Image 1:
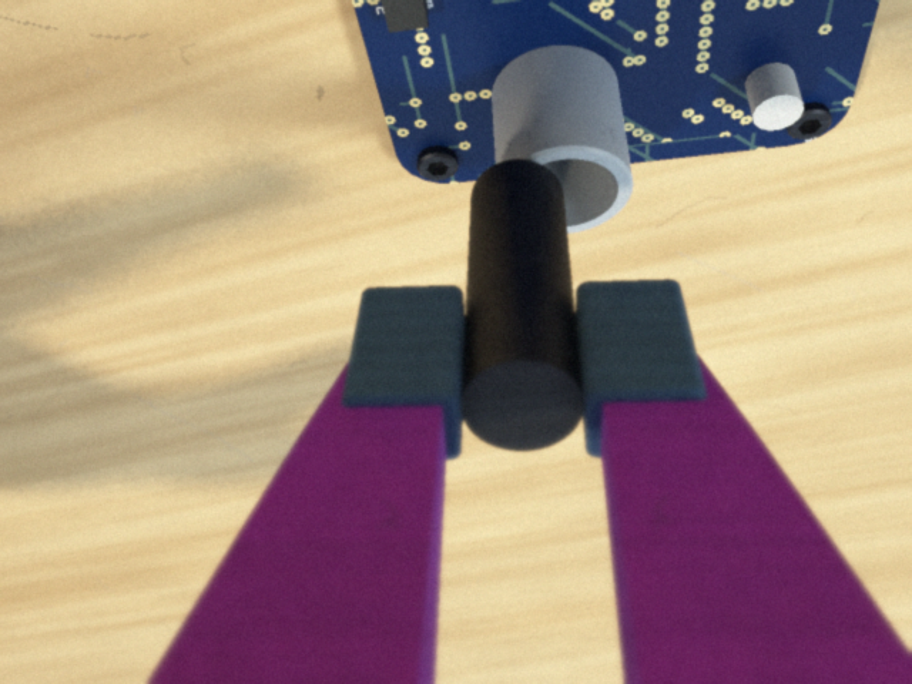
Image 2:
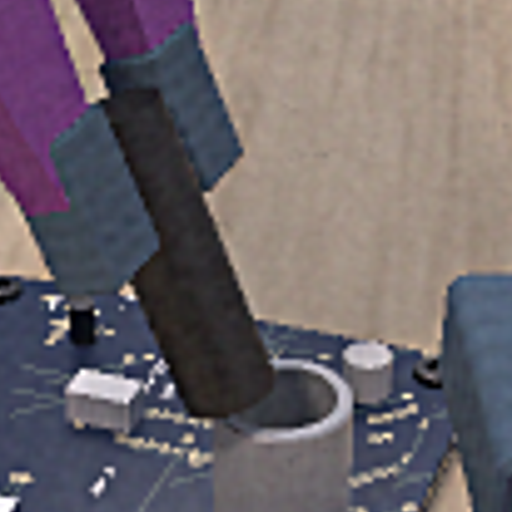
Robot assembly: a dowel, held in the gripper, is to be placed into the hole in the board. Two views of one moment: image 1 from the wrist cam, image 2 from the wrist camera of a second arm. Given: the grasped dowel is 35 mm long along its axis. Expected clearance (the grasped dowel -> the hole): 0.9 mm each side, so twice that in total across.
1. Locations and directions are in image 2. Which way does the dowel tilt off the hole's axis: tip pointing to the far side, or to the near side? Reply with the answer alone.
Near side
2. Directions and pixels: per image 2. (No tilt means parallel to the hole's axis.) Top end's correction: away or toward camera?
toward
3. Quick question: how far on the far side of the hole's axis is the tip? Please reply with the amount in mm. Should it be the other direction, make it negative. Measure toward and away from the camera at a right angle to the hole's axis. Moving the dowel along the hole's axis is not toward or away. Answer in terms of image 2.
-3.9
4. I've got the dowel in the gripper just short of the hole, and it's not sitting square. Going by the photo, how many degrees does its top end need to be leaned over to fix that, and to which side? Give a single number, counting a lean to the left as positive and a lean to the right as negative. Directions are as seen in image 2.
-19°
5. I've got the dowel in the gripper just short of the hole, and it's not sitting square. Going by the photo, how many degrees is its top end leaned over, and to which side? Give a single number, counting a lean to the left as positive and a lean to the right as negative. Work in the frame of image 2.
19°
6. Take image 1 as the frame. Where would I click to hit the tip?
(517, 200)
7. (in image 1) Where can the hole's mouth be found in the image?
(565, 194)
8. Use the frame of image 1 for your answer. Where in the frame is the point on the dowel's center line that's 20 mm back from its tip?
(519, 305)
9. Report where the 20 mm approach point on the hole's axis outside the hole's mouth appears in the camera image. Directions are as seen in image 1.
(580, 337)
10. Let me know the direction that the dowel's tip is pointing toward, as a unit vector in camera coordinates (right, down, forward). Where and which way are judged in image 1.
[0.03, -0.62, 0.79]
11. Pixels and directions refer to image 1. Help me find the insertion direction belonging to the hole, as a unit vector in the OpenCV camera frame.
[-0.03, -0.85, 0.53]
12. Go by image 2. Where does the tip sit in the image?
(230, 392)
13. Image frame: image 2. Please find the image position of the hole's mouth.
(282, 397)
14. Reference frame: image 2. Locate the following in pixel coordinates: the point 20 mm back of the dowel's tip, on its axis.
(164, 235)
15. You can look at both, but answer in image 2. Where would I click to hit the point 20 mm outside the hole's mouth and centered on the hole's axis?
(282, 243)
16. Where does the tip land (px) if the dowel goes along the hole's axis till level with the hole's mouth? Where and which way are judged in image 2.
(231, 417)
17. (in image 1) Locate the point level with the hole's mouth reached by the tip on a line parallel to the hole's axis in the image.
(515, 177)
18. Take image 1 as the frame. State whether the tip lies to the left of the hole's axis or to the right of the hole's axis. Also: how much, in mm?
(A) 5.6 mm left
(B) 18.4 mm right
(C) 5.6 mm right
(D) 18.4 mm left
A
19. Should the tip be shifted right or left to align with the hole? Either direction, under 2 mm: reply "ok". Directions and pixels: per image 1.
Right
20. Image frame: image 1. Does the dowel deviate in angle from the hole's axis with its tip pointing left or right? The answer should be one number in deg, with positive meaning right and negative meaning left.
1
